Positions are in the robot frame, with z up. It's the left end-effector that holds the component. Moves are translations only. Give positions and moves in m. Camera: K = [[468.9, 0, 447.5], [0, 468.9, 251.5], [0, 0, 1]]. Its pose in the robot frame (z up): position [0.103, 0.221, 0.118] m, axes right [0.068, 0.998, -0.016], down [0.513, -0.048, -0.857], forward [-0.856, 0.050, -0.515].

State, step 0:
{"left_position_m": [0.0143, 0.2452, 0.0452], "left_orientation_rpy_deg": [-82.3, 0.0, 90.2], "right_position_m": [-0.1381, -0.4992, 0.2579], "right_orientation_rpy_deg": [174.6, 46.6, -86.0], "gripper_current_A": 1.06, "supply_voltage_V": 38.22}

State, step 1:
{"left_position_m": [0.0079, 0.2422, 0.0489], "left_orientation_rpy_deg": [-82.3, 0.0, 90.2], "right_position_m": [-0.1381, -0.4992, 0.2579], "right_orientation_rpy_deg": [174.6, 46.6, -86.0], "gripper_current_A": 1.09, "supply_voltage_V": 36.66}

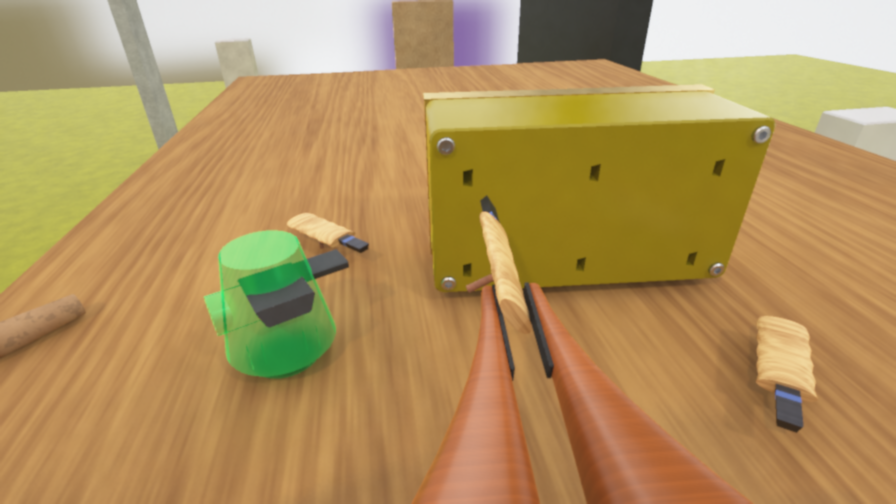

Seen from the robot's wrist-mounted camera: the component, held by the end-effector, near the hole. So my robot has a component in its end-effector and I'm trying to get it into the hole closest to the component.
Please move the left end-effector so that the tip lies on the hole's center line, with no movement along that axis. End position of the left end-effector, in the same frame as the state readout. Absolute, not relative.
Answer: [0.0079, 0.2383, 0.0491]
